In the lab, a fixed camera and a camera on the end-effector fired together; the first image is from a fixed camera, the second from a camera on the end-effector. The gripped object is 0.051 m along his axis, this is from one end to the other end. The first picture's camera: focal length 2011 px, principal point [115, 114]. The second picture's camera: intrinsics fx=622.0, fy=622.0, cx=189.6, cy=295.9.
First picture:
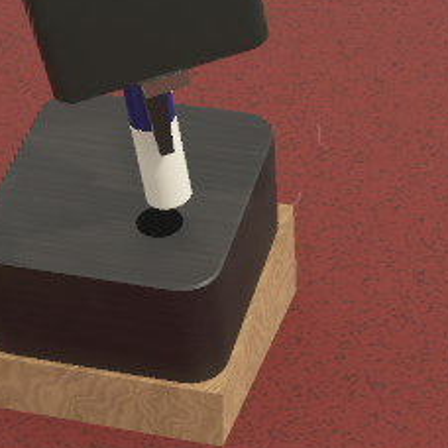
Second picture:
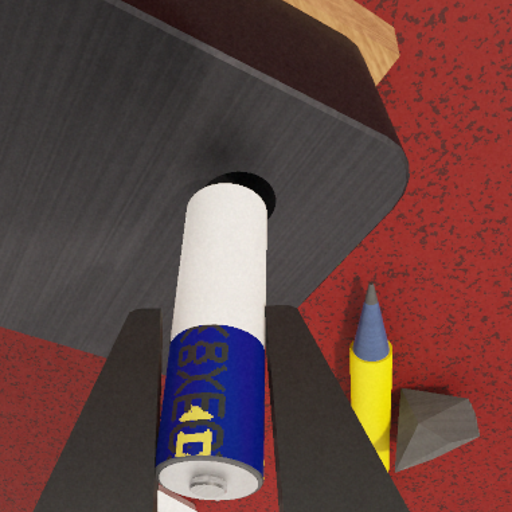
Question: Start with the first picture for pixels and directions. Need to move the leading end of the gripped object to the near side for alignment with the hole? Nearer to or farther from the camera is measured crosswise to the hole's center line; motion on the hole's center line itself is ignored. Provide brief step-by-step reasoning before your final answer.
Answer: The first picture: leading end at [169, 196], hole at [159, 221]
The second picture: leading end at [226, 212], hole at [236, 204]
Let g be the gap along the axis, d the offset away from the first picture's camera, and s the offset to the right in the first picture
s ≈ 3.8 mm
In the first picture it looks 7.7 mm out along the axis: 0.75 g + 0.66 d = 7.7
In the second picture it looks -1.9 mm across the axis (right is positive): -0.97 d + 0.26 s = -1.9
Solving: g = 7.6 mm, d = 3.0 mm
Answer: yes

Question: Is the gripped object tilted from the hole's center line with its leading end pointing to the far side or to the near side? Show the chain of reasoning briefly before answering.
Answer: Leading end at [169, 196]
10 mm back along its center line: [163, 170]
If it were straight, that would be at [166, 171]
The difference has a component of 1.7 px to the far side
At about 2.06 px/mm, that's 1.7 / 2.06 = 0.8 mm
Its back end leans asin(0.8 / 10) = 5° that way, so its leading end points to the near side
Answer: near side
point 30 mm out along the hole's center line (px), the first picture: [152, 148]
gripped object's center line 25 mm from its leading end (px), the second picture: [218, 325]
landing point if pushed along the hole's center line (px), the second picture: [224, 186]
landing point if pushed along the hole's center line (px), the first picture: [170, 214]

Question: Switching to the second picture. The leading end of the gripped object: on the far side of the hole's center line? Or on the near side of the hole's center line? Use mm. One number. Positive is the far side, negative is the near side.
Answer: -4.4
